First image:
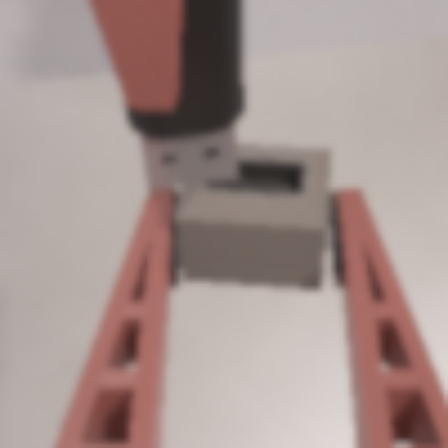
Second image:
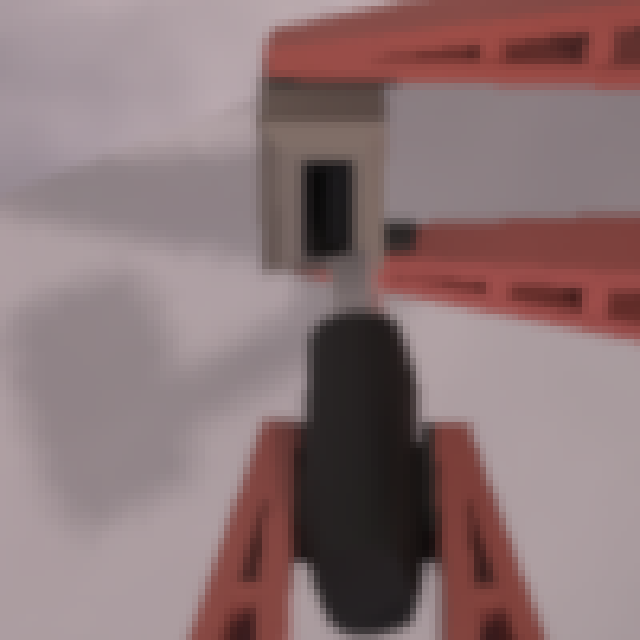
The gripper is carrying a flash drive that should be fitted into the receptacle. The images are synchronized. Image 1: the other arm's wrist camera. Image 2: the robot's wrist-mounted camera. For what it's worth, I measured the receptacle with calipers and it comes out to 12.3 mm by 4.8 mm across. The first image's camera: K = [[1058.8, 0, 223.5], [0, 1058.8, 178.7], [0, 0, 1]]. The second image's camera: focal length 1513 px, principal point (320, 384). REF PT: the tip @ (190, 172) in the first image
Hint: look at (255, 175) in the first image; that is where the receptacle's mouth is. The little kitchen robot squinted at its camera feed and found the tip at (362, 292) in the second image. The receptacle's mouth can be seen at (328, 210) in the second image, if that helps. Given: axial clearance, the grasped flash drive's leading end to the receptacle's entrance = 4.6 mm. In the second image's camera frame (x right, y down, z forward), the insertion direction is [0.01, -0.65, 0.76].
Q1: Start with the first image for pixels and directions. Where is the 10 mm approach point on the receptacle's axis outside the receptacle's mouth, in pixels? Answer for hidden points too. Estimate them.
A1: (255, 125)

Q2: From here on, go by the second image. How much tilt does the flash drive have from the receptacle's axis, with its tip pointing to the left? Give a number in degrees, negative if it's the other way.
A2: -0.6

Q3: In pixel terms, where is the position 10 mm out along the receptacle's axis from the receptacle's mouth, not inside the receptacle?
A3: (327, 262)

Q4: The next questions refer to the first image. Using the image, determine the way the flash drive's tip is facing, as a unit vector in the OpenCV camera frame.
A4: [0.03, 0.65, 0.76]

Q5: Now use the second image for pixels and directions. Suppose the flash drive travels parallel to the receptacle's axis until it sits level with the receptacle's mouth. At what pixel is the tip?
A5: (362, 269)

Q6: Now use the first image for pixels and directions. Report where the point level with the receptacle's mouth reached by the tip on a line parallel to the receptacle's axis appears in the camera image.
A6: (192, 194)

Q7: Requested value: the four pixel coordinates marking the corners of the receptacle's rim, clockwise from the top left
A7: (212, 159), (301, 165), (299, 192), (208, 186)

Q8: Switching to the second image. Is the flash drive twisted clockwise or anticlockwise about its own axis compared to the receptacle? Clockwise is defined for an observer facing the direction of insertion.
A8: anticlockwise

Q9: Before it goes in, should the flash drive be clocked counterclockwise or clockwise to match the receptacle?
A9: clockwise

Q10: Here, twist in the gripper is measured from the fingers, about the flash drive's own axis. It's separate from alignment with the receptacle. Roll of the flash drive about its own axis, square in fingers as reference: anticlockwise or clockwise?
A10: anticlockwise

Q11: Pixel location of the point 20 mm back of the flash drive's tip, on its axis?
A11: (363, 409)

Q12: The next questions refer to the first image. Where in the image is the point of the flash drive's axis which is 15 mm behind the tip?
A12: (183, 90)

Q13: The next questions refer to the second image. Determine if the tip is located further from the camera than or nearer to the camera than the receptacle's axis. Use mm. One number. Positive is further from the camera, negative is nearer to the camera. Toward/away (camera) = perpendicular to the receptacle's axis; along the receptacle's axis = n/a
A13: 8.2

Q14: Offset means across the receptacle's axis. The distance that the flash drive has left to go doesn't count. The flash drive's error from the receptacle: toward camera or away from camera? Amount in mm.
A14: Away from camera, 8.2 mm.

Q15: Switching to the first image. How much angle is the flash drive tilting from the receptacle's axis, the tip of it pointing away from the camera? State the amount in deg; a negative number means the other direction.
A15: -0.6
